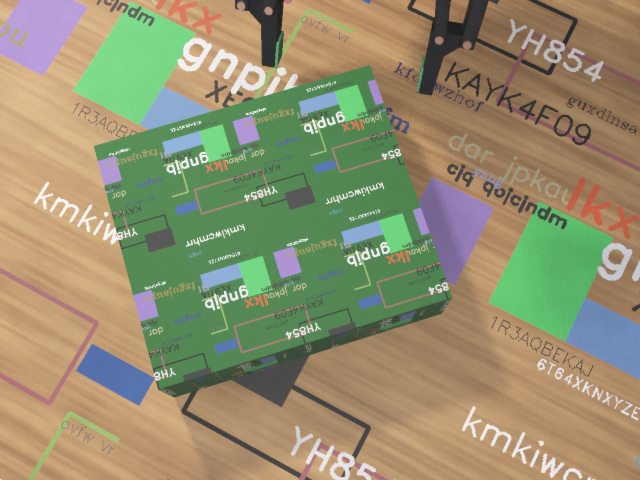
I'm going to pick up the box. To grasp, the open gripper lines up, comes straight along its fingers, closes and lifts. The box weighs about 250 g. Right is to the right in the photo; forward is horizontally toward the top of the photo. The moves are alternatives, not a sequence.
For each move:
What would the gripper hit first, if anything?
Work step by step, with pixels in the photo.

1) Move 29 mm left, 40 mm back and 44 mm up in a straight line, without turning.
Path of the gripper's tip: [348, 74] to [292, 109]
Height above the table: 30 mm to 74 mm
Nothing is in the way.
Answer: Nothing

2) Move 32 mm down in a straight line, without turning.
Path of the gripper's tip: [348, 74] to [347, 96]
Height above the table: 30 mm to -2 mm
After 26 mm, a finger hits the table at [427, 100].
Answer: The table

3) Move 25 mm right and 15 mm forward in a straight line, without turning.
Path of the gripper's tip: [348, 74] to [391, 48]
Height above the table: 30 mm to 30 mm
Nothing is in the way.
Answer: Nothing
